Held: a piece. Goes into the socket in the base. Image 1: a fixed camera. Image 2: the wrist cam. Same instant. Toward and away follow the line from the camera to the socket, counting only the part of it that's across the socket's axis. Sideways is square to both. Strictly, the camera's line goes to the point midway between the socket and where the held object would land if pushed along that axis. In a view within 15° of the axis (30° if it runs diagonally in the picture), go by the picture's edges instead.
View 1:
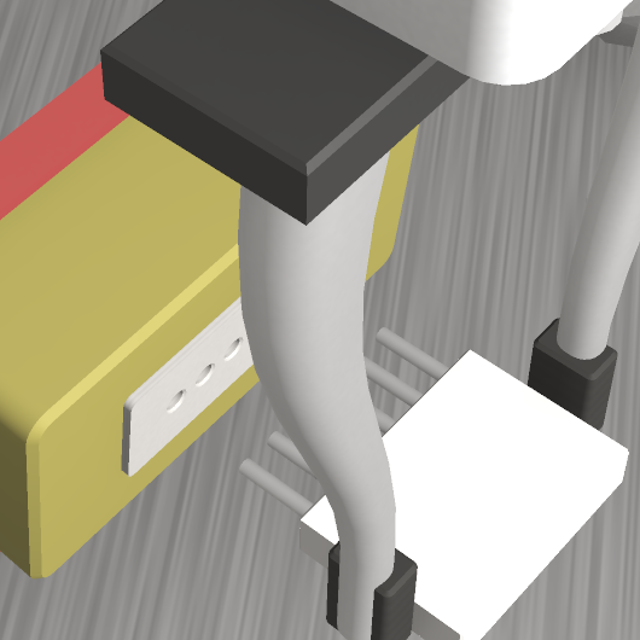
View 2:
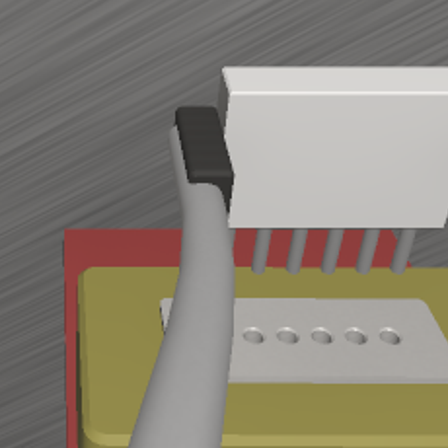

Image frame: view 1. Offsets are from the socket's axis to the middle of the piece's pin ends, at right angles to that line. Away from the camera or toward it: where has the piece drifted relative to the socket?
Away from it
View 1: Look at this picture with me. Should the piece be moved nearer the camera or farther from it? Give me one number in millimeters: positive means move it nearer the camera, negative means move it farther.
+2.0 mm
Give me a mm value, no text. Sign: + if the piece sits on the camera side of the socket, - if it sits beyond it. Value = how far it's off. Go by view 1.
-2.0
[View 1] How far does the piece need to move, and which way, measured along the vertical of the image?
1.0 mm toward the top
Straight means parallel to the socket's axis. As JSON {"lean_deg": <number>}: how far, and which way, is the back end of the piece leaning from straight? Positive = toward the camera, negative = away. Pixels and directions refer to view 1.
{"lean_deg": 5}
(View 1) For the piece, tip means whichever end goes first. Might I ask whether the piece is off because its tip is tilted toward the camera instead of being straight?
No
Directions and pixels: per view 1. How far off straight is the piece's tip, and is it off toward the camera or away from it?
5°, away from the camera
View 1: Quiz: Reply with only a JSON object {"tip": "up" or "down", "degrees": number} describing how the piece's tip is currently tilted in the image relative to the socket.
{"tip": "down", "degrees": 3}
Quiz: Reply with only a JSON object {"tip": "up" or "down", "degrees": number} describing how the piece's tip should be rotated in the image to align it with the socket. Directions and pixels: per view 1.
{"tip": "up", "degrees": 3}
